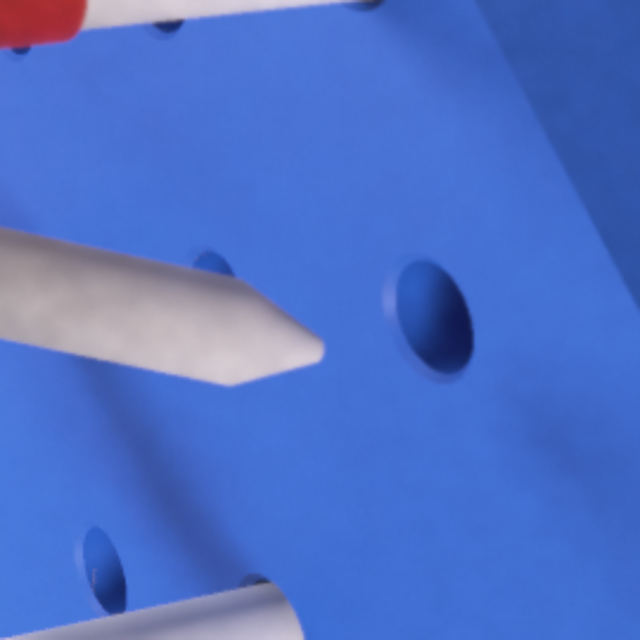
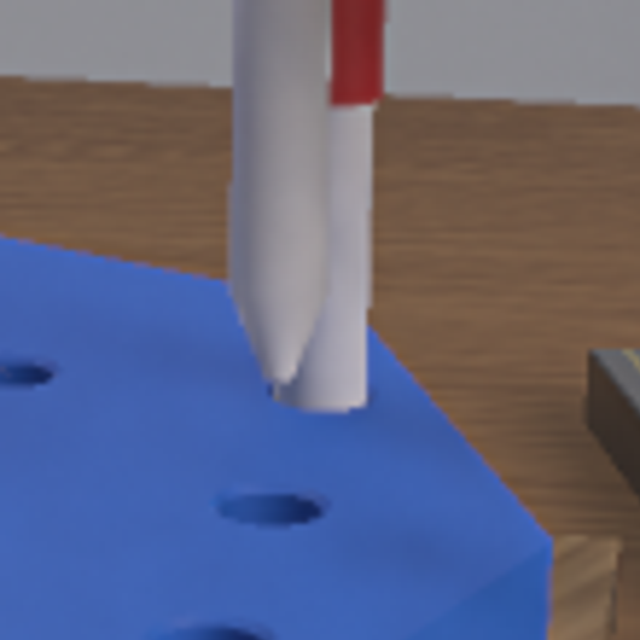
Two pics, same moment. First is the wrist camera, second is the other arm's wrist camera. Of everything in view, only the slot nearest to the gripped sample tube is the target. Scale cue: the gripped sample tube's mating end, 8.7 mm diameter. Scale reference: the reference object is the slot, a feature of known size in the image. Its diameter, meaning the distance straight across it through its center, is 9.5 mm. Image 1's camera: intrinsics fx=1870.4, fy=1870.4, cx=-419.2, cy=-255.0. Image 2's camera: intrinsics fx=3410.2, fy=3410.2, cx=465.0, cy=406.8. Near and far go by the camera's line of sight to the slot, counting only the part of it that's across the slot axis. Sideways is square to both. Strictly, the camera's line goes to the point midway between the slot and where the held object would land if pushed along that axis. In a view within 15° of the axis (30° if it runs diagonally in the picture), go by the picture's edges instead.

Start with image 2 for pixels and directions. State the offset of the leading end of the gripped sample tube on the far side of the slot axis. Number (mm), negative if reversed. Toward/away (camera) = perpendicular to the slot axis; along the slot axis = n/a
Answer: -1
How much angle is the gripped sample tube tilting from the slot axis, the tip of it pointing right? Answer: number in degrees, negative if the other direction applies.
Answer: +1
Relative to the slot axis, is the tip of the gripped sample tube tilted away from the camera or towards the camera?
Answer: towards
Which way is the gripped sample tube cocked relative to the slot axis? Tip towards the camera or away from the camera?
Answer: towards
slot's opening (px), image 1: (427, 318)
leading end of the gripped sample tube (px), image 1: (316, 348)
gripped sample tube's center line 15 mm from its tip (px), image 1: (152, 314)
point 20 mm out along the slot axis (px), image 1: (227, 351)
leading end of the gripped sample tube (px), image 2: (278, 382)
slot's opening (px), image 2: (271, 504)
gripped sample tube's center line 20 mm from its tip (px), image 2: (280, 156)
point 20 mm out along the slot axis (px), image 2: (275, 292)
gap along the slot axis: 12 mm
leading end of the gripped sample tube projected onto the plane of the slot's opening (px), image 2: (275, 507)
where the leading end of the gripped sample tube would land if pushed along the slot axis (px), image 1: (433, 328)
